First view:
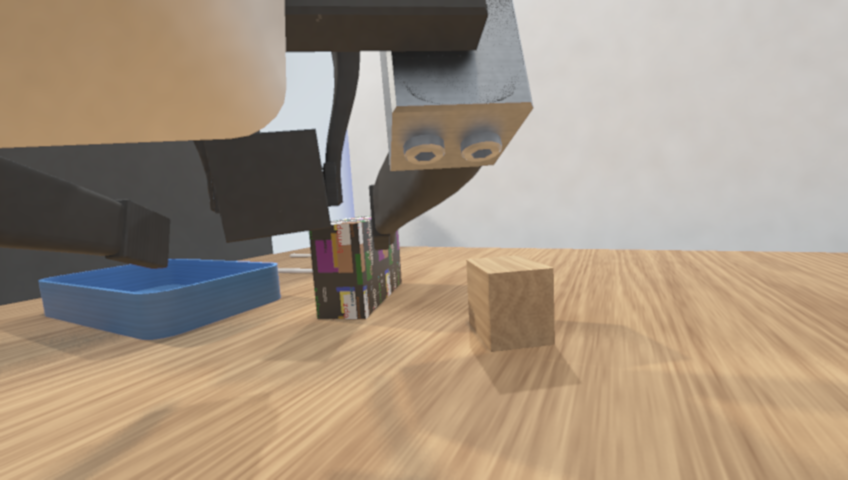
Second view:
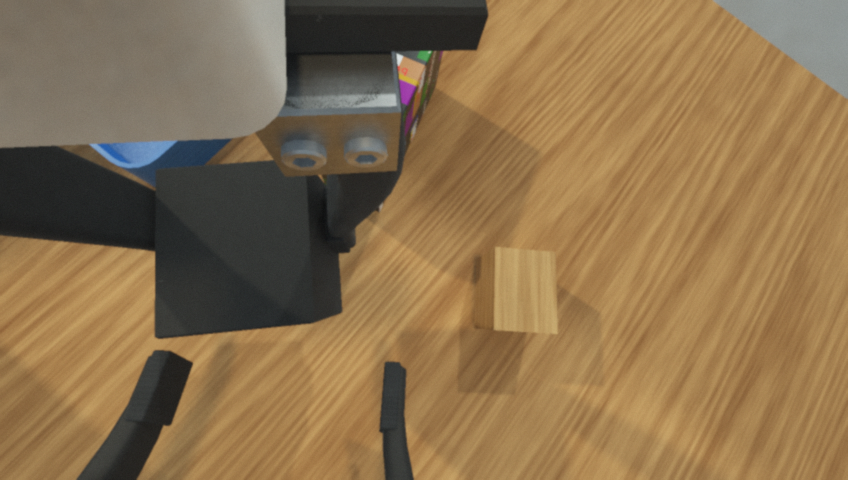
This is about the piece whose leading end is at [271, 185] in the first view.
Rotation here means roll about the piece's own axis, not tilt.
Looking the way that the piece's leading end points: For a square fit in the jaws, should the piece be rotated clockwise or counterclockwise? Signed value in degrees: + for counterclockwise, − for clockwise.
4
